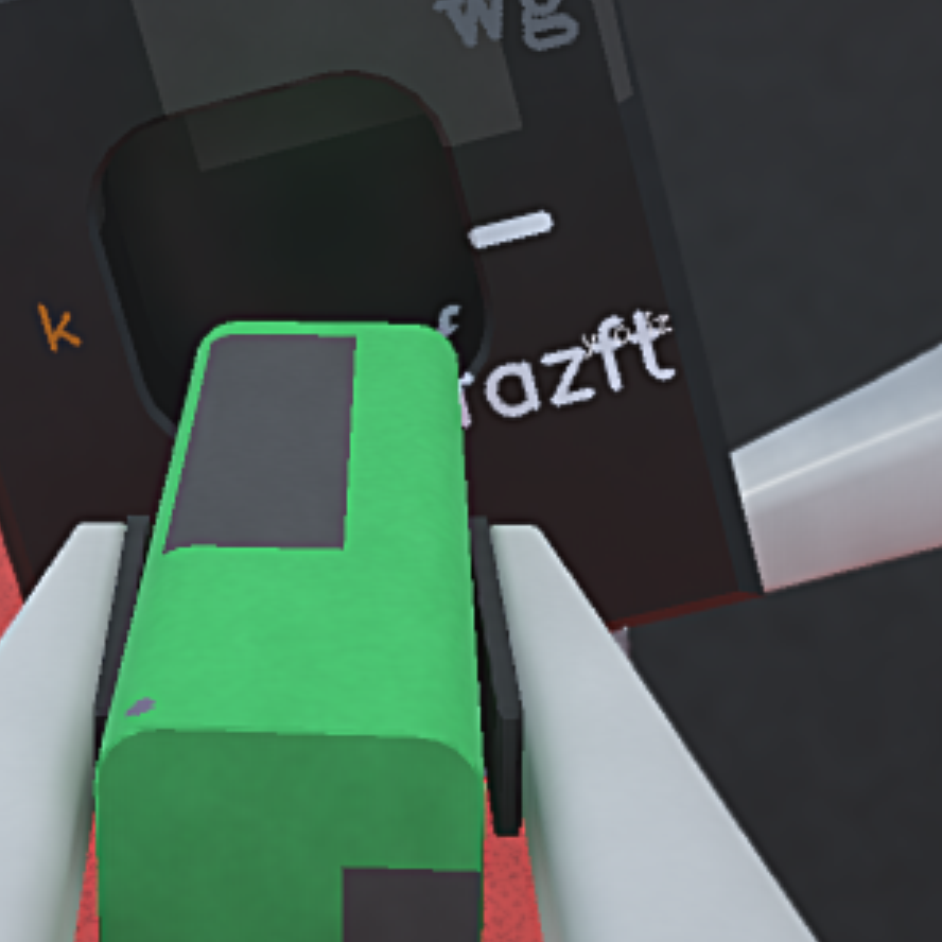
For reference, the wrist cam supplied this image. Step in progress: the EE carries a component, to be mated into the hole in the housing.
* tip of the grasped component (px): (326,444)
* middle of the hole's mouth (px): (291,268)
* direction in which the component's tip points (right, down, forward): [0.07, -0.22, 0.97]
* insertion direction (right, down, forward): [0.03, -0.22, 0.98]
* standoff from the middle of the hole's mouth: 10 mm
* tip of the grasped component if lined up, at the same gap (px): (290,321)
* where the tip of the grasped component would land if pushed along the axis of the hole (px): (325,383)
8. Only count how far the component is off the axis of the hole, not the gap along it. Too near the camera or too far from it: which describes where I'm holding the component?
Too far from it.
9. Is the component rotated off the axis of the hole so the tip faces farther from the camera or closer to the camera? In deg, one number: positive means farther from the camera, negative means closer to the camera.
0
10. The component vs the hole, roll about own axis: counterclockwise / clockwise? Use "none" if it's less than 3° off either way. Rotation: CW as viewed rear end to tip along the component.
clockwise
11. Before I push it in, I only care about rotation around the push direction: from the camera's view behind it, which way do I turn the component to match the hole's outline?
Counterclockwise
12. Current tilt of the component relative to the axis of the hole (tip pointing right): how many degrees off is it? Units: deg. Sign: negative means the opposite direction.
3
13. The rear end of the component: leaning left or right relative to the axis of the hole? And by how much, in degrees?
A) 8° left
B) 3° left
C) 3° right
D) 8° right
B
